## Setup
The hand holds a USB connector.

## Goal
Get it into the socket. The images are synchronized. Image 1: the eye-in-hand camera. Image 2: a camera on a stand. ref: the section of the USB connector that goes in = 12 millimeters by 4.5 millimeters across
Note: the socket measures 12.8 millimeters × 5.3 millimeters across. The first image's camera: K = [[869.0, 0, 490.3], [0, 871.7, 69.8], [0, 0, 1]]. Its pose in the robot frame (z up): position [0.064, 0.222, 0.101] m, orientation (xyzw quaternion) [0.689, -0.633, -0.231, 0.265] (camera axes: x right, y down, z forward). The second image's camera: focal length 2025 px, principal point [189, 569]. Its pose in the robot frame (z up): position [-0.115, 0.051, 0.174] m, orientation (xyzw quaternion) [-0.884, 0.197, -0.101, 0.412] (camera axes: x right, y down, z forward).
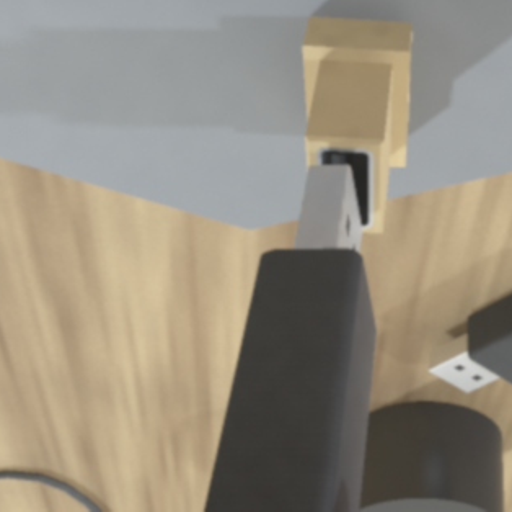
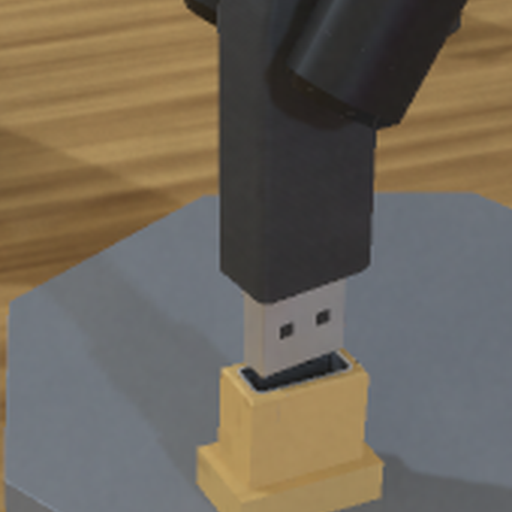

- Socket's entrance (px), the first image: [345, 189]
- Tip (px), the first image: [336, 198]
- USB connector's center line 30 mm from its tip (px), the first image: [294, 471]
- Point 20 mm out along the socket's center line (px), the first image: [323, 347]
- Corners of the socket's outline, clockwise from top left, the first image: [320, 149], [369, 152], [369, 226], [324, 224]
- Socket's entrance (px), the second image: [295, 369]
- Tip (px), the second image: [293, 355]
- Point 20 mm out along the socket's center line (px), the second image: [303, 225]
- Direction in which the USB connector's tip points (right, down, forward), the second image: [0.02, 0.76, 0.64]
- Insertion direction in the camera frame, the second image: [-0.02, 0.77, 0.64]
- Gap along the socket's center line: 1.5 mm
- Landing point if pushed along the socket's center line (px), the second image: [292, 365]
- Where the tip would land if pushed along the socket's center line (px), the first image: [338, 188]
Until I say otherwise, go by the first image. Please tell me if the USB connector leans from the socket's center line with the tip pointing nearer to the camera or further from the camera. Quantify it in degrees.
Nearer, 2°
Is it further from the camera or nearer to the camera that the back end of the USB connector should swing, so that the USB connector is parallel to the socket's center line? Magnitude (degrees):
Nearer, 2°
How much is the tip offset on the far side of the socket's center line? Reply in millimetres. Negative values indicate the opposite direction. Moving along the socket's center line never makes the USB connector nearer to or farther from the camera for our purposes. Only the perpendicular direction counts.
0.0
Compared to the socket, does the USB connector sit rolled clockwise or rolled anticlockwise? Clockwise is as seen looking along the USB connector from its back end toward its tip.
Anticlockwise
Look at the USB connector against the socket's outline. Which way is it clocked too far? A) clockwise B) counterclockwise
B
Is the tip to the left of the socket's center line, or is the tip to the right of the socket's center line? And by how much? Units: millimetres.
Left, 0.9 mm
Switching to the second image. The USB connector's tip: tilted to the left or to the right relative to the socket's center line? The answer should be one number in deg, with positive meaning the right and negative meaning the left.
2
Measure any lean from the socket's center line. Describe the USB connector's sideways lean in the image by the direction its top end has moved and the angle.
Left, 2°
